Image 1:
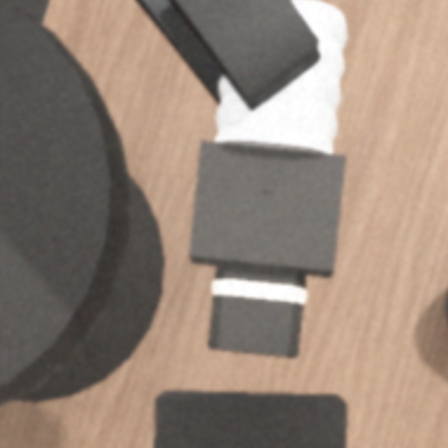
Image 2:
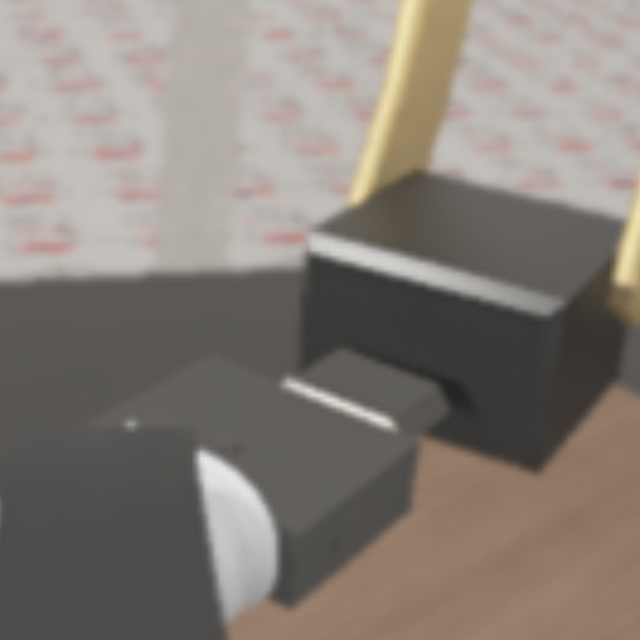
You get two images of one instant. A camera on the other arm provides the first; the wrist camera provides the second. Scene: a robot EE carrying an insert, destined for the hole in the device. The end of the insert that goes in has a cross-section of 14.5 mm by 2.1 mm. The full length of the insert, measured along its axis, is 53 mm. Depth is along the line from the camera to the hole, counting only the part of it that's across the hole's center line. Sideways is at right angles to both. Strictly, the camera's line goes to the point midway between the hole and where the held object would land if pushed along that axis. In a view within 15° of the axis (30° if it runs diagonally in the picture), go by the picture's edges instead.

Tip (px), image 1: [252, 353]
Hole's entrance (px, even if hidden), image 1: [256, 393]
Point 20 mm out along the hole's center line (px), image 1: [259, 268]
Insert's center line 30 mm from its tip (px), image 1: [272, 163]
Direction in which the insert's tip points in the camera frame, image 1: [-0.10, 0.99, 0.01]
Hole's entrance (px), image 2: [406, 382]
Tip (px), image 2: [388, 375]
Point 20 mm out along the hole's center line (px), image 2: [306, 465]
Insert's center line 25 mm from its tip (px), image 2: [229, 484]
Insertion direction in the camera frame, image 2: [0.62, -0.30, 0.72]
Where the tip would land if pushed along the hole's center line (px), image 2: [416, 352]
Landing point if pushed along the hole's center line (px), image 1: [251, 392]
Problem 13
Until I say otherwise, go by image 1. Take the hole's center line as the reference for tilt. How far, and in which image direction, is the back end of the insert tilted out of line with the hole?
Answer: 5° to the right
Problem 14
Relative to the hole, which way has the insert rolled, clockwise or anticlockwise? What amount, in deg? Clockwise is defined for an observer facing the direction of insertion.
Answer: Clockwise, 1°
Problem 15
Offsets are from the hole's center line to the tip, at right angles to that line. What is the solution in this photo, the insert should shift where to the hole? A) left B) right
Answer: B
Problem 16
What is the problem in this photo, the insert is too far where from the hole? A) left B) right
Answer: A
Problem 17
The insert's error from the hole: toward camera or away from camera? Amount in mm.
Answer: Toward camera, 4 mm.
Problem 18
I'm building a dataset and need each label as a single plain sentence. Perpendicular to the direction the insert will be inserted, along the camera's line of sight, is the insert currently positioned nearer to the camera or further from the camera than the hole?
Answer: It is positioned nearer to the camera.
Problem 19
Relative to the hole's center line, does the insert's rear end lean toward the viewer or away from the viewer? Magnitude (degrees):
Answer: Away, 1°
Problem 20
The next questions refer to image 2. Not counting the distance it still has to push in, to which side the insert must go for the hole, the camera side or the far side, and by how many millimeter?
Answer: To the far side, 3 mm.
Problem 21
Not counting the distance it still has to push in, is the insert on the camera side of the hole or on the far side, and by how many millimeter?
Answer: On the camera side, 3 mm.
